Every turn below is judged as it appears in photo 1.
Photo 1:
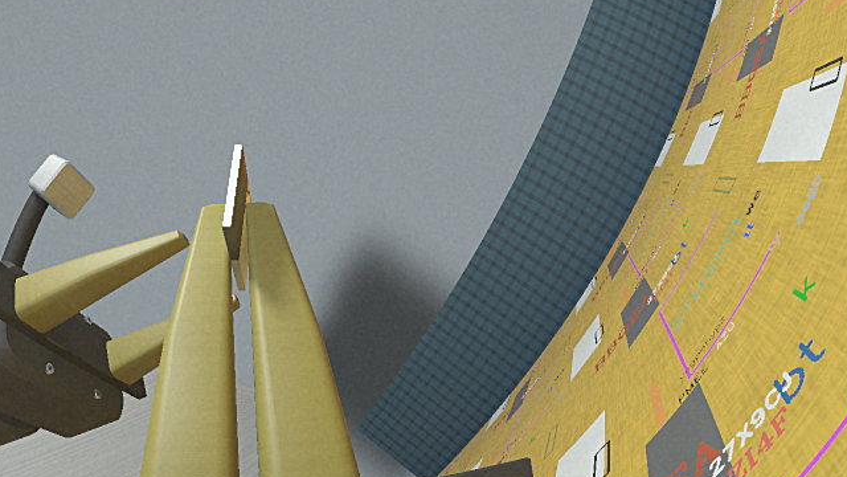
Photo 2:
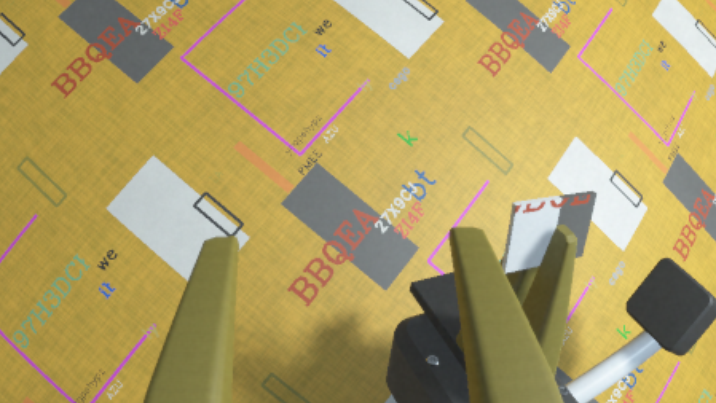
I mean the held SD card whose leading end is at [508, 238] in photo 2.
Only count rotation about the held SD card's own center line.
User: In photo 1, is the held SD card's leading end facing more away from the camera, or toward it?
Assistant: Away

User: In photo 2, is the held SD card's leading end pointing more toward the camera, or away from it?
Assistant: Toward

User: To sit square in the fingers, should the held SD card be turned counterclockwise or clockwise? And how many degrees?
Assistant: Counterclockwise, 8 degrees
